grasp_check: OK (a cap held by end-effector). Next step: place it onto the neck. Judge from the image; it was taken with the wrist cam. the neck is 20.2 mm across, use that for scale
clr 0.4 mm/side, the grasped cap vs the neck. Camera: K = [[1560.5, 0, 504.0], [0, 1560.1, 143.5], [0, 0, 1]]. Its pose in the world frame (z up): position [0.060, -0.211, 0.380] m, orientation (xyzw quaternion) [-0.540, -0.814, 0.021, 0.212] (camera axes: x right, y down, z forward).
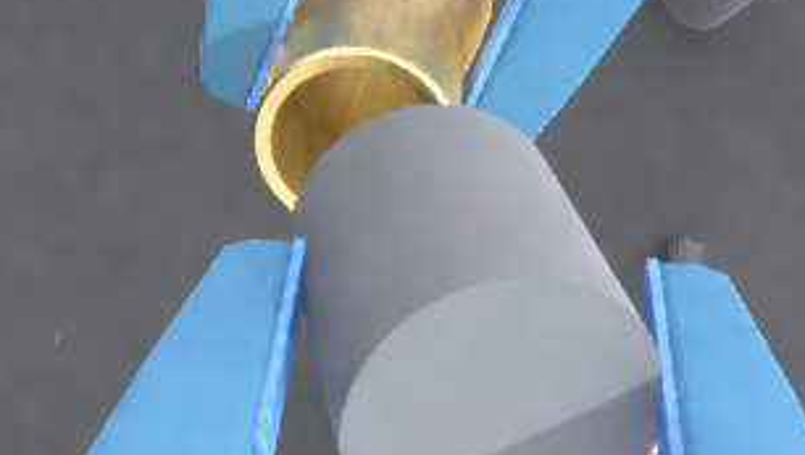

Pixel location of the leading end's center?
[425, 227]
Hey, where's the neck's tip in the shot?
[355, 145]
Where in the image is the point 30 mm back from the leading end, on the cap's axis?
[504, 419]
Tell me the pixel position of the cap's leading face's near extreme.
[445, 102]
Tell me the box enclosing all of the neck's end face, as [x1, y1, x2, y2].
[255, 53, 454, 232]
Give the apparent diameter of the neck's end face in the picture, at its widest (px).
200 px
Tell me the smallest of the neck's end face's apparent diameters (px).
178 px
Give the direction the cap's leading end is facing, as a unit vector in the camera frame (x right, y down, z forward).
[-0.24, -0.43, 0.87]
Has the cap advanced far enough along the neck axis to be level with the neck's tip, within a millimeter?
No
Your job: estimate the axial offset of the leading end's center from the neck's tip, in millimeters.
11 mm
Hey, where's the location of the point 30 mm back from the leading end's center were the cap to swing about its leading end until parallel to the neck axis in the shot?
[406, 420]
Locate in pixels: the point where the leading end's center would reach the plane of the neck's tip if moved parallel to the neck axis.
[431, 171]
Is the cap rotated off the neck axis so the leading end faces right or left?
Left
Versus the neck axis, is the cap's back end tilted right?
Yes
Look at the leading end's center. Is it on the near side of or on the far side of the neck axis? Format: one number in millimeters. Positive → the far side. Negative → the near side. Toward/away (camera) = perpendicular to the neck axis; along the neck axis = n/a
2
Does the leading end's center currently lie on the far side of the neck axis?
Yes
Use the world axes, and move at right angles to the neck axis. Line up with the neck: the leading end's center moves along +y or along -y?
-y
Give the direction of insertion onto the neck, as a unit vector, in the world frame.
[-0.71, 0.00, -0.71]
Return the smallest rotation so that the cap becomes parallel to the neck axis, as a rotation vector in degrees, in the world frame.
[9, 6, -9]
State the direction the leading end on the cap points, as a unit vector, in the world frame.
[-0.62, -0.22, -0.76]
